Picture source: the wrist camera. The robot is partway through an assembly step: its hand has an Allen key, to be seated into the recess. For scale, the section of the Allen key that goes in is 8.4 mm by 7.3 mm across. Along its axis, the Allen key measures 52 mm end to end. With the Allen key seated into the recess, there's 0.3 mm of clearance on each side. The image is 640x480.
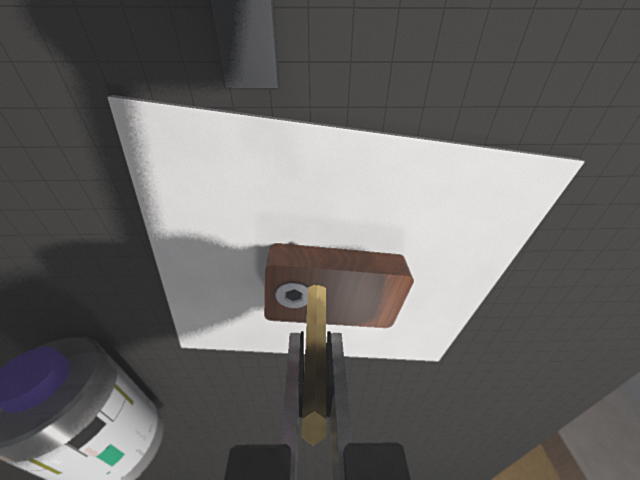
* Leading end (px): [316, 288]
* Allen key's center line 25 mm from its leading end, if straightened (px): [317, 343]
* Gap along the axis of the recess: 15 mm
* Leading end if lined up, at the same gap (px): [292, 321]
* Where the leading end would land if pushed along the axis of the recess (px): [316, 264]
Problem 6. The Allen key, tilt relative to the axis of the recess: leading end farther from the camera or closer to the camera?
Closer
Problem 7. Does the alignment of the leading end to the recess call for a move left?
Yes
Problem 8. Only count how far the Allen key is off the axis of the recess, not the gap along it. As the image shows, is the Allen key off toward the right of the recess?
Yes
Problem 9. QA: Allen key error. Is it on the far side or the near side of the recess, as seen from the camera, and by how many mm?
Near side, 22 mm
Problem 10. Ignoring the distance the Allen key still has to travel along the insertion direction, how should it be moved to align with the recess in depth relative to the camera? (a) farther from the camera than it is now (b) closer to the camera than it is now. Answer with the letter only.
a
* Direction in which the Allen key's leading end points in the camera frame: [0.01, -0.80, 0.59]
